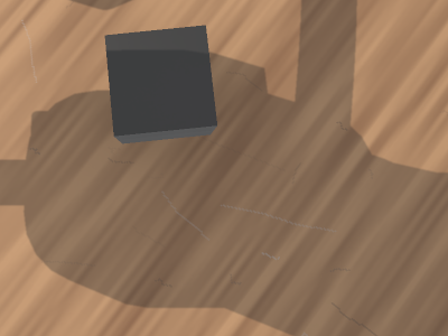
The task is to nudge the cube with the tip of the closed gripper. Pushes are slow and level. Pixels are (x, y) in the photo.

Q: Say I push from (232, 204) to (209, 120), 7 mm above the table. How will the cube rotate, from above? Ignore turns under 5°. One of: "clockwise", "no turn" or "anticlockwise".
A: anticlockwise
